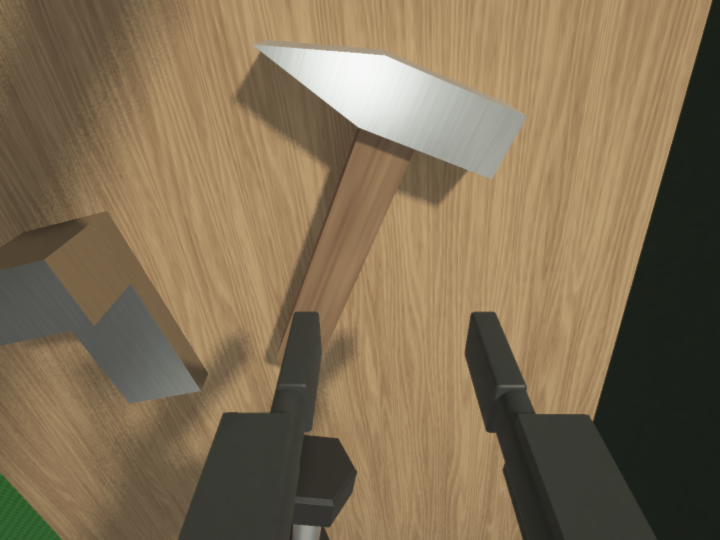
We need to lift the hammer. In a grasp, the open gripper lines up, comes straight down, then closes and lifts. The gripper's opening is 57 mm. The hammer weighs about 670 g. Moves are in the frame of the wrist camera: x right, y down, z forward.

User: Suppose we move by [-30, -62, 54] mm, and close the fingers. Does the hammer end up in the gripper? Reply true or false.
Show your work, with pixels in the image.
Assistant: Open fingertips: [273, 198] and [383, 197]
Their height above the table: 12 mm
Way in: a finger hits the hammer at [398, 184].
Answer: false
